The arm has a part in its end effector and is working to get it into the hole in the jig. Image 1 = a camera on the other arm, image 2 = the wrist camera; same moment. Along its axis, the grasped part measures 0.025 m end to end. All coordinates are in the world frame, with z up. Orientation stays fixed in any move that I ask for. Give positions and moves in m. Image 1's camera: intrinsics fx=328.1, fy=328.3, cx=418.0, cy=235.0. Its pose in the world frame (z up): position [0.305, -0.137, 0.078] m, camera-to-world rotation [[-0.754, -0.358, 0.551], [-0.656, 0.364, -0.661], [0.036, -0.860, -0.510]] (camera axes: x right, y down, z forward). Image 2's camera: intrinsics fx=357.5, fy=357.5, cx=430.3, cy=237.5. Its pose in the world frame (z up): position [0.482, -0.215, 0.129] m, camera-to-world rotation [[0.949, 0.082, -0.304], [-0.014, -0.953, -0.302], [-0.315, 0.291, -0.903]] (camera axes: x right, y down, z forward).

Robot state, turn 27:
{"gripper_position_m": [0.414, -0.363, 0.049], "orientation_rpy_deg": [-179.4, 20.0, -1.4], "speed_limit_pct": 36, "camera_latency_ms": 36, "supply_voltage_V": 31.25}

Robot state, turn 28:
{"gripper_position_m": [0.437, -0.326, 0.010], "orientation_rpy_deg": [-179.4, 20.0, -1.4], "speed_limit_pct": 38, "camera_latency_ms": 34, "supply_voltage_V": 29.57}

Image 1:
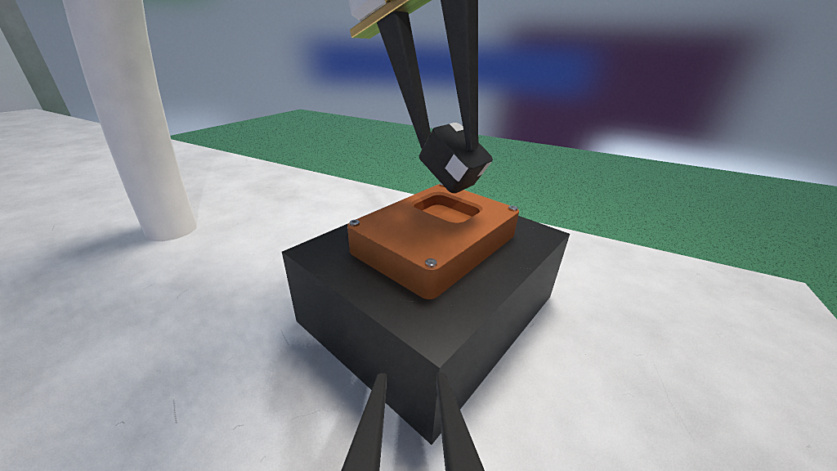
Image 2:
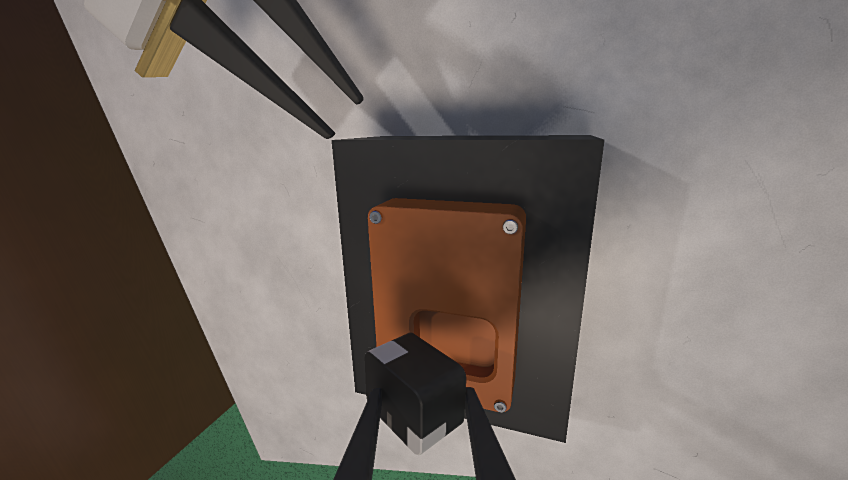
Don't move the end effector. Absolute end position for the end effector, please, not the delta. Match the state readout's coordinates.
[0.437, -0.326, 0.010]
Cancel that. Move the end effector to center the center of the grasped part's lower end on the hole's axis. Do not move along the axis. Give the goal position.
[0.437, -0.330, 0.010]
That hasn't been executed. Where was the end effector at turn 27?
[0.414, -0.363, 0.049]
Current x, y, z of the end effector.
[0.437, -0.326, 0.010]
